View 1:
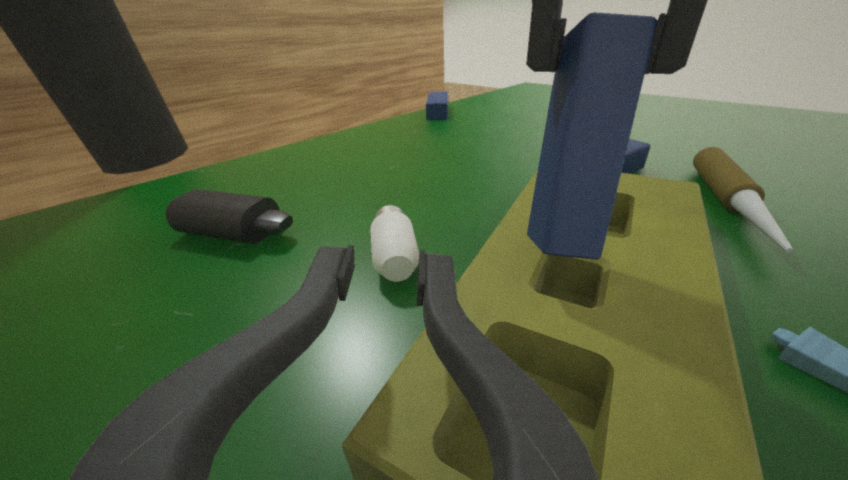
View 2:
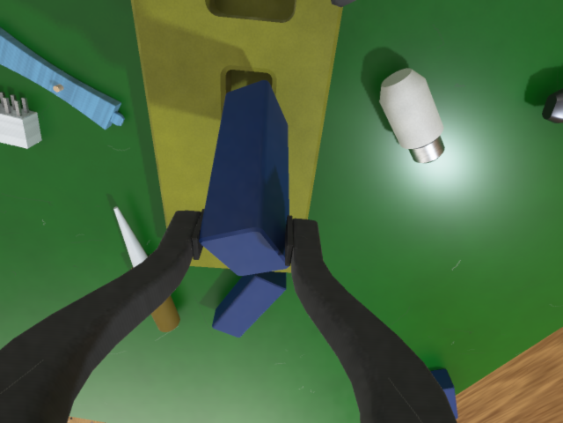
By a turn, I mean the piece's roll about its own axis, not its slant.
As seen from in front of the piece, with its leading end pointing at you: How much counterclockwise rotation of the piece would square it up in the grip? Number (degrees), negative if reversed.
25
